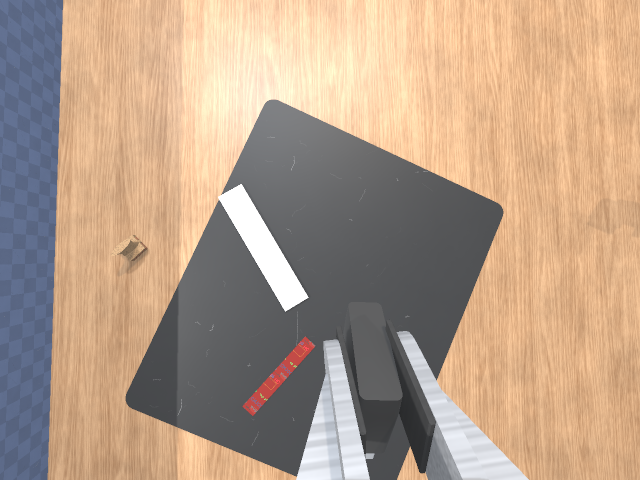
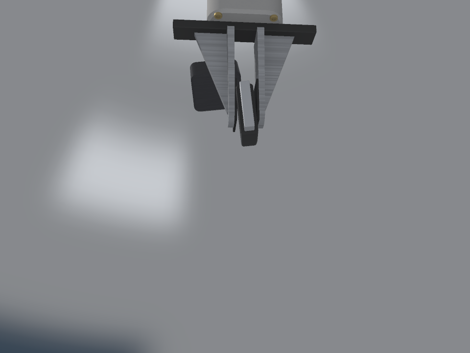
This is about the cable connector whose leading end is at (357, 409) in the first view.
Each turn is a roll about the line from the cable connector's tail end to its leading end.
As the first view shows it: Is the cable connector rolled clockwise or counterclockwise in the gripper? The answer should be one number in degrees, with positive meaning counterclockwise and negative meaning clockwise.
-6

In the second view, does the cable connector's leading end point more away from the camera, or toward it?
toward
